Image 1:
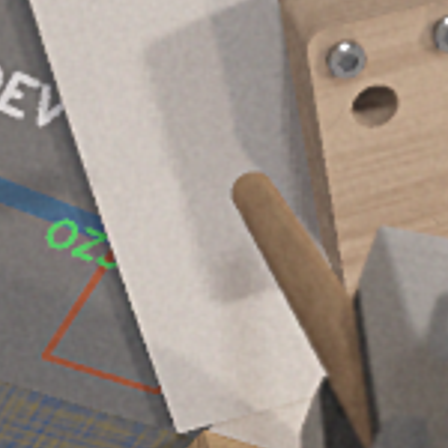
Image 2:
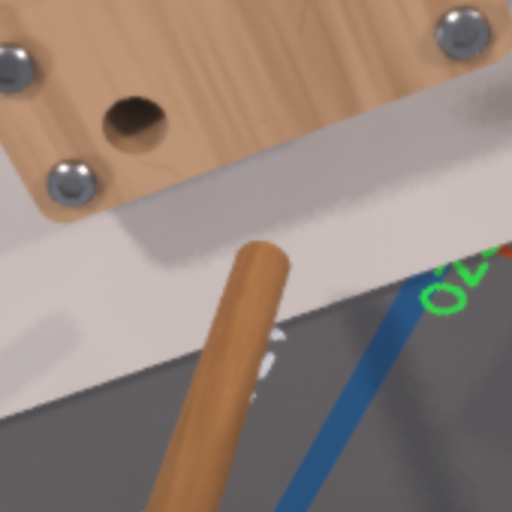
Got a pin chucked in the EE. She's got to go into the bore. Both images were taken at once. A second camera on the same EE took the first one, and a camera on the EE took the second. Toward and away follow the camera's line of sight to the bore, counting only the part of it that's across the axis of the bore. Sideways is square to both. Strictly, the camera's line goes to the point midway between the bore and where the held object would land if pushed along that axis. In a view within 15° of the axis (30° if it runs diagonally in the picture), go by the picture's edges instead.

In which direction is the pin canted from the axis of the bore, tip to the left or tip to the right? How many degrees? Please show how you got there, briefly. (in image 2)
Tip at (263, 261)
30 mm back along its center line: (206, 435)
If it were straight, that would be at (285, 427)
The difference has a component of 78.8 px to the left
At about 9.69 px/mm, that's 78.8 / 9.69 = 8.1 mm
Its back end leans asin(8.1 / 30) = 16° that way, so its tip points to the right
Answer: 16° right
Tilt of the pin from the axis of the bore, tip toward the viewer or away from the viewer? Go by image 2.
Toward
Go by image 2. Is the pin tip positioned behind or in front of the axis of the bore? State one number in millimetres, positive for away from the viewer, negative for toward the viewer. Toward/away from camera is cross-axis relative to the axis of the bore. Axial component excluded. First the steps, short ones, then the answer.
Image 2: tip at (263, 261), bore at (135, 126)
Image 1: tip at (252, 191), bore at (375, 106)
Let g be the gap along the axis, d the offset away from image 2's camera, and s the offset to the right in image 2
s ≈ 14.0 mm
In image 2 it looks 16.3 mm out along the axis: 0.48 g + 0.87 d - 0.08 s = 16.3
In image 1 it looks 1.4 mm out along the axis: 0.58 g - 0.51 d + 0.63 s = 1.4
Solving: g = 3.2 mm, d = 18.2 mm
Answer: 18.2
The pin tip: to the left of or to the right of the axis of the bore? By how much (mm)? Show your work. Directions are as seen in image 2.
Tip at (263, 261), bore at (135, 126)
Gap along the axis ≈ 3.3 mm
Pushed straight in, it lands at (261, 246)
Its miss has a component of 117.3 px to the right
Scale that way ≈ 8.36 px/mm
Offset = 117.3 / 8.36 = 14.0 mm
Answer: 14.0 mm right
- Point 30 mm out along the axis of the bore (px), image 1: (443, 220)
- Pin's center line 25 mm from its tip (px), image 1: (289, 252)
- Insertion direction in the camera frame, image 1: [-0.22, -0.60, 0.77]
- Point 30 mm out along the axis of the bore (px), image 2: (134, 274)
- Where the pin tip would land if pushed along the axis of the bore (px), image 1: (248, 179)
